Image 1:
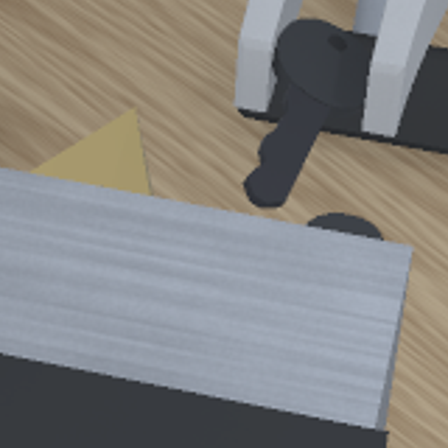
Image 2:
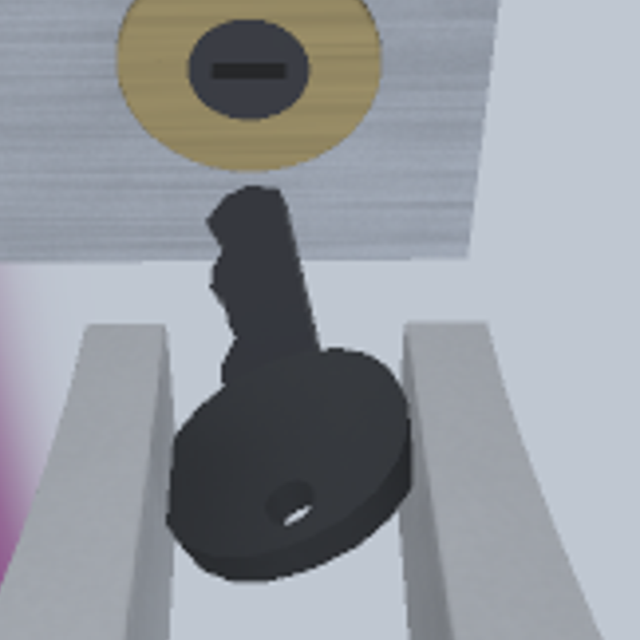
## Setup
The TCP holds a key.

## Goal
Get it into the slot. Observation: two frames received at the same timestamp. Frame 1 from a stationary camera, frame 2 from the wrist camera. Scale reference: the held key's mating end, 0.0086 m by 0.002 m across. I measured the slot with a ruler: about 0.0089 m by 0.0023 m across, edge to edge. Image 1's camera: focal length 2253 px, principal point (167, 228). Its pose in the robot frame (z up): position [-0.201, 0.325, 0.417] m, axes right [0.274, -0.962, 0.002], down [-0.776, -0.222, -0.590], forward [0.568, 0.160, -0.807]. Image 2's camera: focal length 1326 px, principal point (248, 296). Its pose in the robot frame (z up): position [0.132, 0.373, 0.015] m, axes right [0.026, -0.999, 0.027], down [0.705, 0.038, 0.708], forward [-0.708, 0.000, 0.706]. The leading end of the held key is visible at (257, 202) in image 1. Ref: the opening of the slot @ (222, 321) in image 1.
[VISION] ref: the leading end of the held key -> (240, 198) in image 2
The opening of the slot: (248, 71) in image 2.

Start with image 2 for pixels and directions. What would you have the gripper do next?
Swing the key's back end 6 degrees to the left and 10 degrees further from the camera, pivoting on its tip. Twist it 23 degrees clockwise, as seen from its back end. Shift the key 5.0 mm further from the camera. Then guide it straight in.

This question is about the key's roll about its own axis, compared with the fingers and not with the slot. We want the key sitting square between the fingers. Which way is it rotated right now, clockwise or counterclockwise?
Right now it's rotated counterclockwise, by 23°.

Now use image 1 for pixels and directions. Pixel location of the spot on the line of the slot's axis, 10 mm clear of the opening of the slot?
(235, 272)

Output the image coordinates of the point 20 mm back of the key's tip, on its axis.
(292, 131)

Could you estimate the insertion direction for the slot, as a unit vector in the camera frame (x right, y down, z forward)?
[-0.23, 0.78, -0.57]

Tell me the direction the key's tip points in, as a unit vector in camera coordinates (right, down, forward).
[-0.34, 0.64, -0.69]

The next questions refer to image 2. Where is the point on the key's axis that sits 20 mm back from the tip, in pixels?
(261, 312)

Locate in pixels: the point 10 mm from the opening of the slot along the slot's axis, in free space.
(247, 122)

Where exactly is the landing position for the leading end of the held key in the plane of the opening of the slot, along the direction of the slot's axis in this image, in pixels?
(246, 35)

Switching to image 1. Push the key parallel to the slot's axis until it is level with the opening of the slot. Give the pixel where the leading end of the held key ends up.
(221, 337)
